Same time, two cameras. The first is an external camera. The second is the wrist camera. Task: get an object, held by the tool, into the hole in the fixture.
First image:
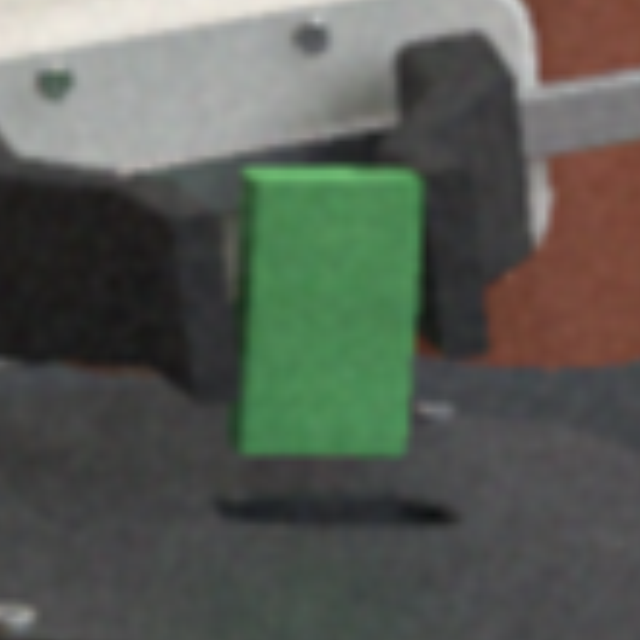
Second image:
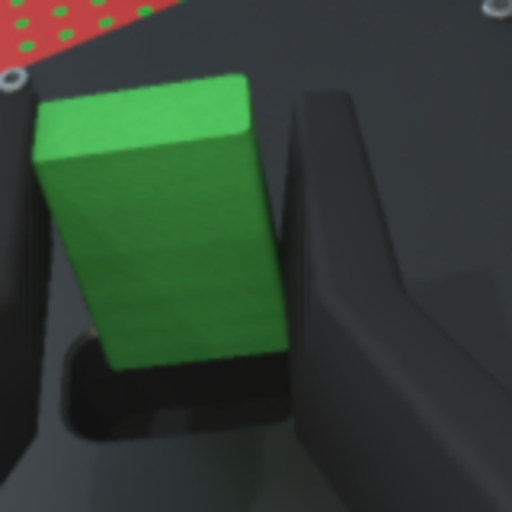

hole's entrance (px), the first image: (334, 508)
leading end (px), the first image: (314, 447)
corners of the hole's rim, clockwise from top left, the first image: (205, 492), (433, 494), (466, 525), (232, 523)
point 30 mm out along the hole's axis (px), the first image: (352, 251)
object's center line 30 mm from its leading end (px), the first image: (331, 188)
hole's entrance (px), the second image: (185, 372)
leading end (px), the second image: (199, 331)
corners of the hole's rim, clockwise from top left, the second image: (70, 332), (302, 303), (312, 414), (63, 442)
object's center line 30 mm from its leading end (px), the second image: (142, 129)
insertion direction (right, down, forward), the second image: [0.19, 0.73, 0.66]
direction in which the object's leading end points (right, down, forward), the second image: [0.19, 0.73, 0.65]
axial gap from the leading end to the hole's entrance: 7 mm
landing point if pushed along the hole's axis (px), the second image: (210, 369)
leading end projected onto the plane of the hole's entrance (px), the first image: (310, 508)
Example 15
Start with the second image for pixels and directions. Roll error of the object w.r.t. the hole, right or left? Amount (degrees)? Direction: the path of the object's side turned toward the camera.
0°
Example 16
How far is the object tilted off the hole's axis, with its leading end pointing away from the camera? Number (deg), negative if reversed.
0
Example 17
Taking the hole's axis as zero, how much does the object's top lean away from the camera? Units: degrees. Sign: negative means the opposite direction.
0
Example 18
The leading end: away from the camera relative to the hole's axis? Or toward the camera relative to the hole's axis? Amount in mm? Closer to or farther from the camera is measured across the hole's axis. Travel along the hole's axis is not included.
toward, 1 mm
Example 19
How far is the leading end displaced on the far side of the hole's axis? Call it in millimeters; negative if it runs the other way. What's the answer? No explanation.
-1
